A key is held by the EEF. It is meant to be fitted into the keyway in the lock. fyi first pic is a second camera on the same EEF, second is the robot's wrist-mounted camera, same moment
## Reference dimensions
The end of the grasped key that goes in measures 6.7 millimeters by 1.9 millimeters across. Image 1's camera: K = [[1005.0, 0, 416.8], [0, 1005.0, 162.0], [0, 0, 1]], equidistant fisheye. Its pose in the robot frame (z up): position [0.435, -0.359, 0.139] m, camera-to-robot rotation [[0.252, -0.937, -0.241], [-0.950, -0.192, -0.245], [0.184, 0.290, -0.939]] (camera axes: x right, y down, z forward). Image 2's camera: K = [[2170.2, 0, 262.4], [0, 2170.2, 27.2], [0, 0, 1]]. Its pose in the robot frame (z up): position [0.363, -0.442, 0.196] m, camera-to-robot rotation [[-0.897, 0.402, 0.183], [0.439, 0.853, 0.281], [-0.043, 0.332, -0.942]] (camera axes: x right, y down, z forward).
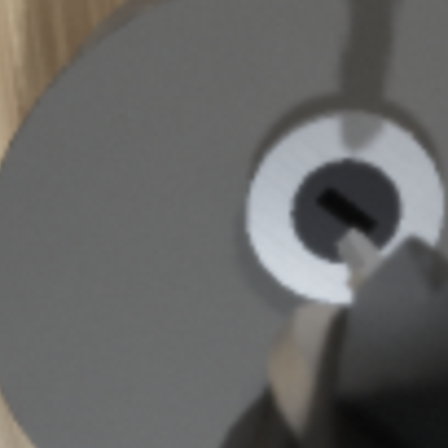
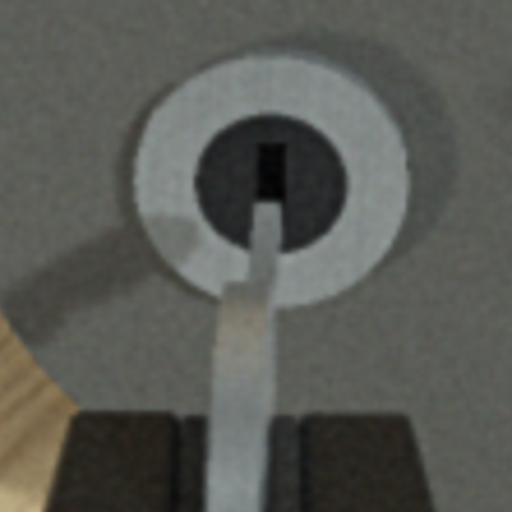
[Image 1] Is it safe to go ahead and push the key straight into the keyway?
Yes. It's lined up and straight, so guide it straight in.
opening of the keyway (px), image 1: (346, 212)
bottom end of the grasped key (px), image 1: (354, 239)
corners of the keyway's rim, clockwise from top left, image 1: (328, 184), (378, 222), (363, 239), (314, 202)
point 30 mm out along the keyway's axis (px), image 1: (388, 330)
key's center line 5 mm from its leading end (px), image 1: (360, 257)
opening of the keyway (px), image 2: (271, 184)
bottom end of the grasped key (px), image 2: (268, 225)
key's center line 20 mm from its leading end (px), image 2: (257, 344)
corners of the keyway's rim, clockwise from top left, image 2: (255, 142), (287, 143), (286, 226), (255, 225)
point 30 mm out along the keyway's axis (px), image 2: (253, 358)
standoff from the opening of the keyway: 8.0 mm
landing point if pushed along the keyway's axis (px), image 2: (272, 184)
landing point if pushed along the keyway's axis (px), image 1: (345, 213)
